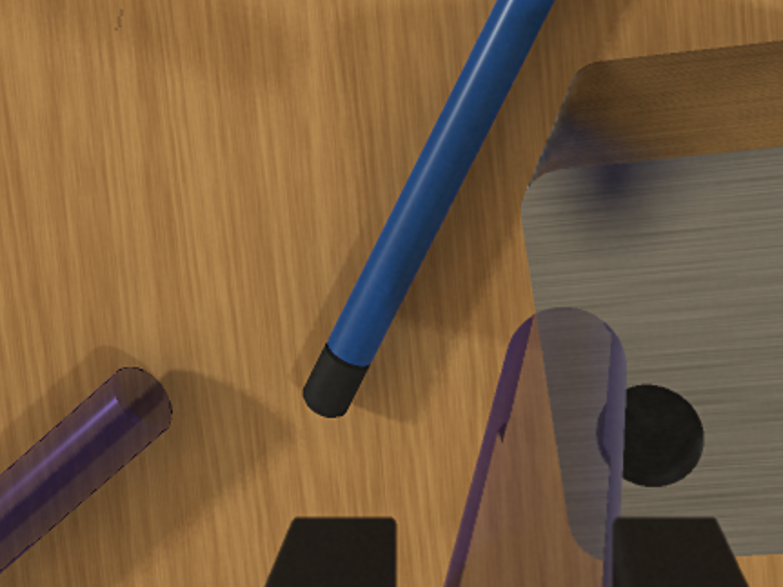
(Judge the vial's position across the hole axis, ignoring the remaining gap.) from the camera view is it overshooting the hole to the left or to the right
to the left
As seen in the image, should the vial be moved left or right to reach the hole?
Right
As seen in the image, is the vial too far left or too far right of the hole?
Too far left
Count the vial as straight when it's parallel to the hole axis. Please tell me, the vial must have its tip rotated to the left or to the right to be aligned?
To the right.
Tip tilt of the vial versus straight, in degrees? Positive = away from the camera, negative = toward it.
+4°
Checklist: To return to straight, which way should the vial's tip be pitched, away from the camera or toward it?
The tip should be pitched 4° toward the camera.
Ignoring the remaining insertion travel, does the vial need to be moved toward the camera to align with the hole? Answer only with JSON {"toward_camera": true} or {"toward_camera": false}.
{"toward_camera": false}
